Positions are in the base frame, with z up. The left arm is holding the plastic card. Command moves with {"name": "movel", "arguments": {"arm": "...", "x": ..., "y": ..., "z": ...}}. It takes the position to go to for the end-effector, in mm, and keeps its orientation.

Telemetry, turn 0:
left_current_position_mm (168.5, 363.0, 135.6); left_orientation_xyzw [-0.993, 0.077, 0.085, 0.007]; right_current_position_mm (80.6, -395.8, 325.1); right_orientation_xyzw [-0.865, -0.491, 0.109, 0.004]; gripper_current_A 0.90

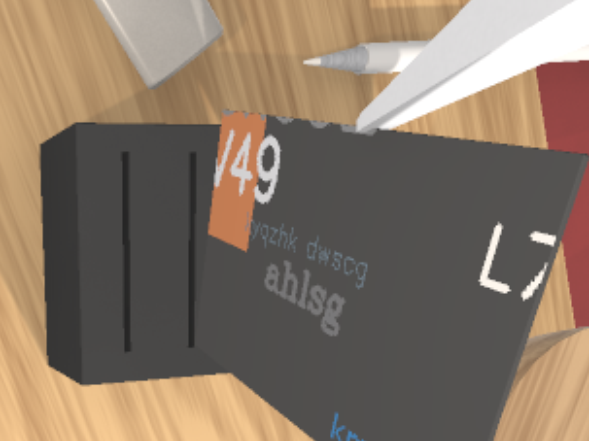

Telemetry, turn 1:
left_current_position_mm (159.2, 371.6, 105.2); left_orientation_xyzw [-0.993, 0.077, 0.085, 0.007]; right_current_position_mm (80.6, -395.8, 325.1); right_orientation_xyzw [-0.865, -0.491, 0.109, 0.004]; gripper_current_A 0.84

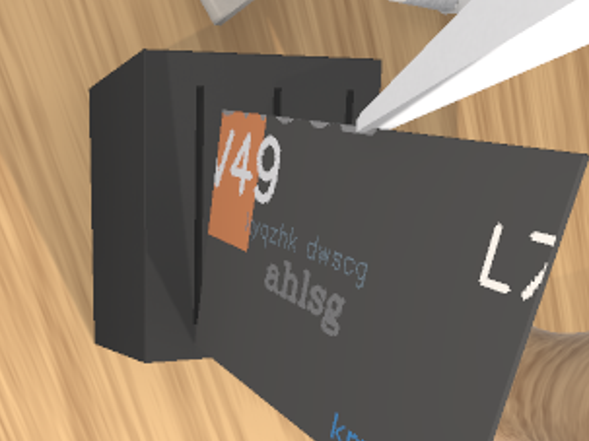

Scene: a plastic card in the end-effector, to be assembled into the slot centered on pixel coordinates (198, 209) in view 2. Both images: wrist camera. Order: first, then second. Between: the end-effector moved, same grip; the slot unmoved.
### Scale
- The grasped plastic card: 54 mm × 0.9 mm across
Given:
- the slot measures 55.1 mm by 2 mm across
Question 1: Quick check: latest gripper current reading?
0.84 A
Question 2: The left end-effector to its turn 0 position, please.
{"name": "movel", "arguments": {"arm": "left", "x": 168.5, "y": 363.0, "z": 135.6}}
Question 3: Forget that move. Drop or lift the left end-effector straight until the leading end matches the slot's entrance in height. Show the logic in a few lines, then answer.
Now at (159.2, 371.6, 105.2)
Move by (0.0, 0.0, -6.3)
x: 159.2 + 0.0 = 159.2
y: 371.6 + 0.0 = 371.6
z: 105.2 - 6.3 = 98.9
=> {"name": "movel", "arguments": {"arm": "left", "x": 159.2, "y": 371.6, "z": 98.9}}
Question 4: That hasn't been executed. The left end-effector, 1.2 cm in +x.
{"name": "movel", "arguments": {"arm": "left", "x": 171.2, "y": 371.6, "z": 105.2}}
